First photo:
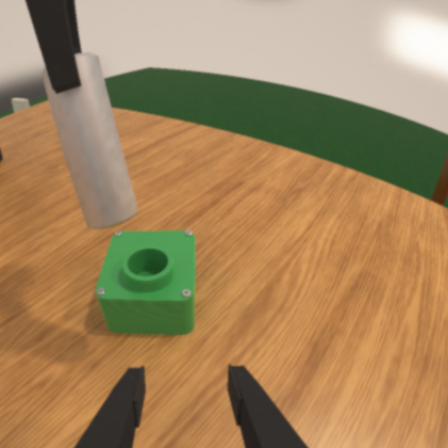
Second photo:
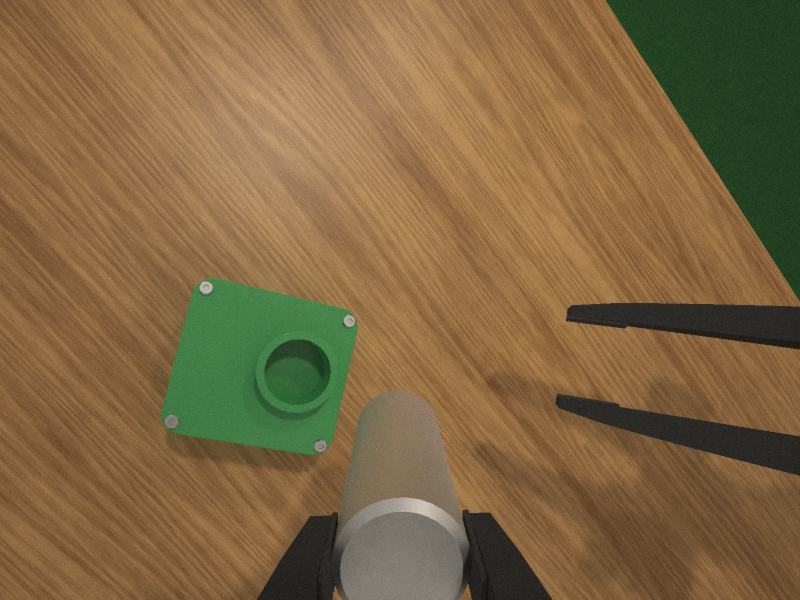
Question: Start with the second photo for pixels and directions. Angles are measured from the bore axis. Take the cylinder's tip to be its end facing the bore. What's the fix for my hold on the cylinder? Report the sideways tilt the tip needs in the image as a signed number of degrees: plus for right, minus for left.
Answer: -16°
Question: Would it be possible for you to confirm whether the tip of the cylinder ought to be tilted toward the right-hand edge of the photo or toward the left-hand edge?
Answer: It ought to be tilted toward the left-hand edge.
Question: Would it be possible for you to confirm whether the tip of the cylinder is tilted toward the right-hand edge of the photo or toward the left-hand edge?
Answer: It is tilted toward the right-hand edge.
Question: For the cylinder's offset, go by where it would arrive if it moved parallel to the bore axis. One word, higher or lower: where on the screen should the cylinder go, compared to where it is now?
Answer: higher
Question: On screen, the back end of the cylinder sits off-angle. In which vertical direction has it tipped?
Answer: Down
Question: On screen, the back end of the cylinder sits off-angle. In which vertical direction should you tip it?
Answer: Up
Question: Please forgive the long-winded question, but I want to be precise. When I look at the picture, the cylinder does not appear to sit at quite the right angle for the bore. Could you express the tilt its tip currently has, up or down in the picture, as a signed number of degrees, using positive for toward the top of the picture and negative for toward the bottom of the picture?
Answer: +8°
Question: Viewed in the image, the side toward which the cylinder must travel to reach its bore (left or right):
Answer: Left
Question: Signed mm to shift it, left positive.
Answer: 29 mm
